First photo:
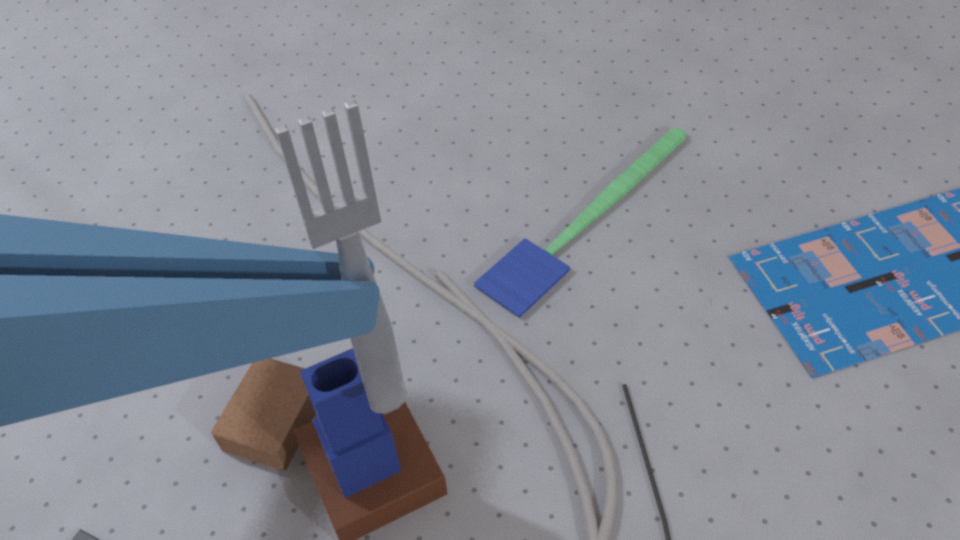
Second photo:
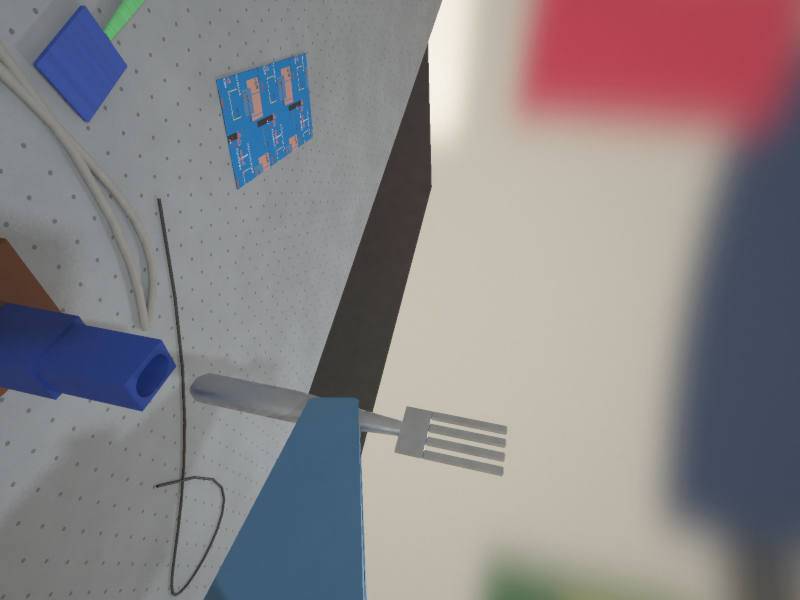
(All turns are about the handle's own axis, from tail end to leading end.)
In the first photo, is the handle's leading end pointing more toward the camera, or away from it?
Away
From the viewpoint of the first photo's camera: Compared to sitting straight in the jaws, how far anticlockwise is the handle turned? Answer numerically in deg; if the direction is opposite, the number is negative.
+13
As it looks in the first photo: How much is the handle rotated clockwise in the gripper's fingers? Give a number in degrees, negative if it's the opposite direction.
-13
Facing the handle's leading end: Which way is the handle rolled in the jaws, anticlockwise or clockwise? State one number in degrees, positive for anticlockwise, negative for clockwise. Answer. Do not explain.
-13
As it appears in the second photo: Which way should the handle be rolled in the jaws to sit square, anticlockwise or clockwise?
Clockwise
